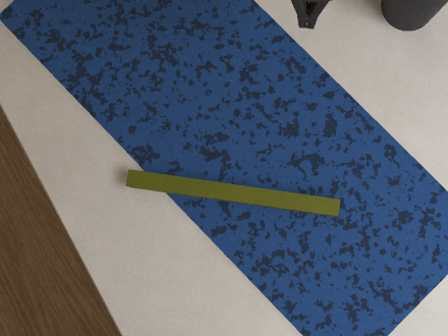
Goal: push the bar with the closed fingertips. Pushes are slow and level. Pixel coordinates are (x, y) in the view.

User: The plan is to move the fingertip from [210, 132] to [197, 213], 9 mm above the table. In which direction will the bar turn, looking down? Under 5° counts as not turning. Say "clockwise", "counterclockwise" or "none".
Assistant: counterclockwise
